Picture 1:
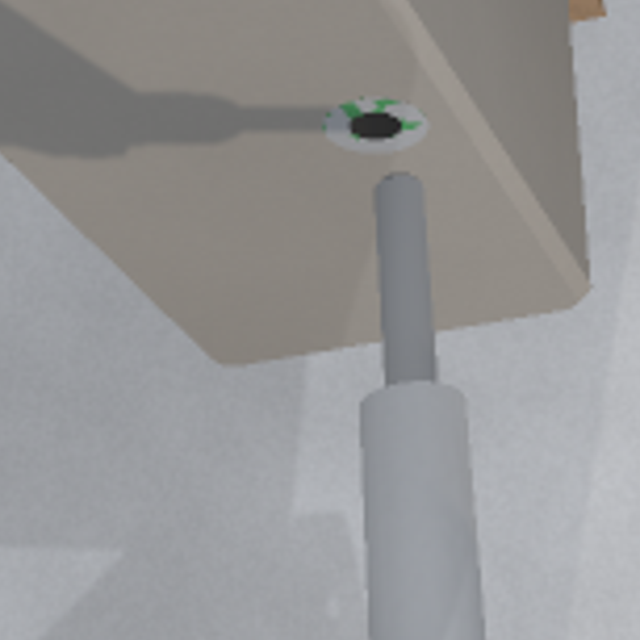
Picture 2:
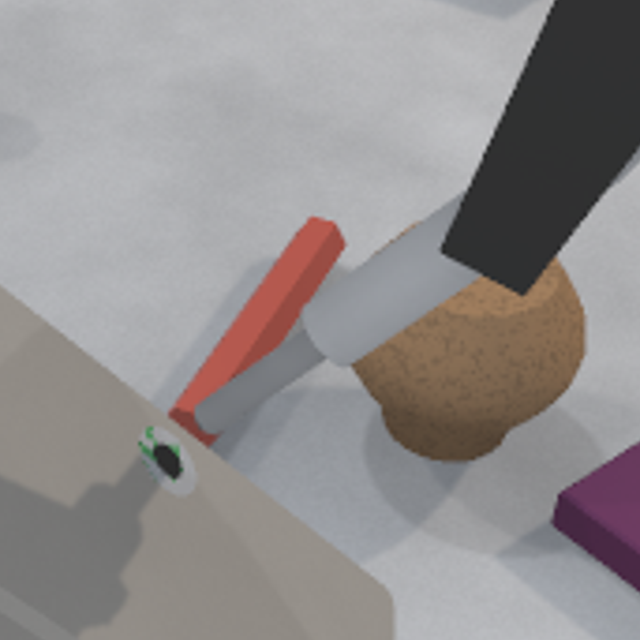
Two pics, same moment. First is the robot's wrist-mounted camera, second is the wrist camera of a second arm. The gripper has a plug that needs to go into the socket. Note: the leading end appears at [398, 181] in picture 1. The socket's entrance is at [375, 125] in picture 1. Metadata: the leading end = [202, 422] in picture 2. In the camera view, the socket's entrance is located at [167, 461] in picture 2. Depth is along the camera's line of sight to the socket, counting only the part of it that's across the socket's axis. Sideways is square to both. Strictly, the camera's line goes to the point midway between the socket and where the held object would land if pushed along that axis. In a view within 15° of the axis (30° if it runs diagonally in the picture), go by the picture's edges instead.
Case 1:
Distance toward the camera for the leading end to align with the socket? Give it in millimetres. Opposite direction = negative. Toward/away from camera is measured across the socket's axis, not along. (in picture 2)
1.6

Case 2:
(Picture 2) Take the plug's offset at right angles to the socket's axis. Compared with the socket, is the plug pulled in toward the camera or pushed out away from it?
Pushed out

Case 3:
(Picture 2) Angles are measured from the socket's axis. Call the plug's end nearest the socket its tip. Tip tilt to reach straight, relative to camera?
3° away from the camera.

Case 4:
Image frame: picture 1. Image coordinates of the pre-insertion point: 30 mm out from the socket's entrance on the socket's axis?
[373, 499]

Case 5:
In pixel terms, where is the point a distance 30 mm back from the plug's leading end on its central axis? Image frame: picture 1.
[423, 576]

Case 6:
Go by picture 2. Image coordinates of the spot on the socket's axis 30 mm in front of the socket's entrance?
[373, 322]

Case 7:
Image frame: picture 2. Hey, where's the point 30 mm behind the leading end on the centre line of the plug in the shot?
[416, 272]

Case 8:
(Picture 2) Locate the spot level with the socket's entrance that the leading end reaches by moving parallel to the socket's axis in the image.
[167, 446]

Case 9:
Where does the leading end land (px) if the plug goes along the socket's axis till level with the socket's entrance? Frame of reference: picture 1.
[398, 119]

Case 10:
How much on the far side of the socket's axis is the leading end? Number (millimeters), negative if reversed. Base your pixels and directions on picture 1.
-1.0

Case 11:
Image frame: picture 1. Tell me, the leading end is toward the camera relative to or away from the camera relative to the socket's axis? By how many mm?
toward, 1.0 mm
